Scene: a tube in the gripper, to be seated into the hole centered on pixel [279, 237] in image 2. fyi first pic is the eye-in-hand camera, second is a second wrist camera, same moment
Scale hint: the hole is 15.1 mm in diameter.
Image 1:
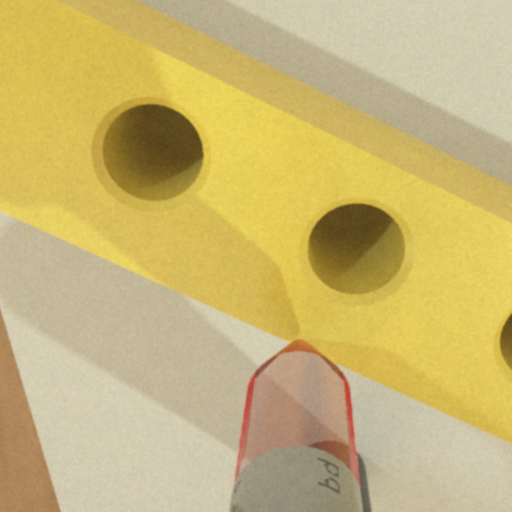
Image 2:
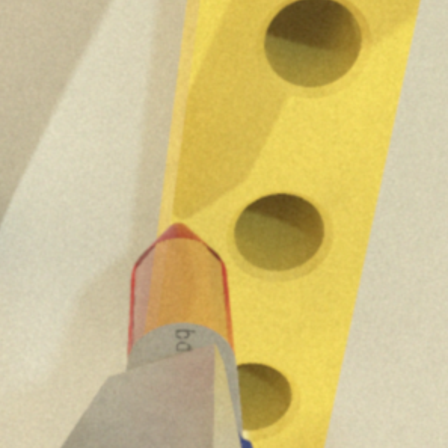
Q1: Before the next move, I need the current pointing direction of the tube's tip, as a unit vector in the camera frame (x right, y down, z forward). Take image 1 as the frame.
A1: [0.00, -0.24, 0.97]
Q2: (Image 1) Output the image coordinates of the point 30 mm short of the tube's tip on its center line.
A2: [296, 485]
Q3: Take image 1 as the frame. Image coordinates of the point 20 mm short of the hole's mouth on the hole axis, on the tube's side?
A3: [366, 315]
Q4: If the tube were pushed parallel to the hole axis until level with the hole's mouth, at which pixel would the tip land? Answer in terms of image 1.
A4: [300, 339]
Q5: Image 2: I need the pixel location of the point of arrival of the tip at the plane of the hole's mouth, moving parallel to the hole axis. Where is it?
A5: [178, 222]
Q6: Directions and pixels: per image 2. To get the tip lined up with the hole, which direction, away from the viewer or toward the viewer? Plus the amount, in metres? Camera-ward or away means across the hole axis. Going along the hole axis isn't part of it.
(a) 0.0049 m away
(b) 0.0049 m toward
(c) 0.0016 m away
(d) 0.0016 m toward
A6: a
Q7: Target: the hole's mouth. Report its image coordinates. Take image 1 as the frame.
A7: [356, 252]
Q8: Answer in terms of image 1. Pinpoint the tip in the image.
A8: [299, 349]
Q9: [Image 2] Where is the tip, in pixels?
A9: [178, 232]
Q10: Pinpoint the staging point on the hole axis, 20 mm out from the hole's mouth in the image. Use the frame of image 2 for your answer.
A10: [293, 312]
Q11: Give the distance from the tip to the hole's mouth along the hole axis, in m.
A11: 0.0030 m
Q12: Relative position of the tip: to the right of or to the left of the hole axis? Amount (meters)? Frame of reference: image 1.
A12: left, 0.0095 m
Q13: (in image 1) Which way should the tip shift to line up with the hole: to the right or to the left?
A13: right
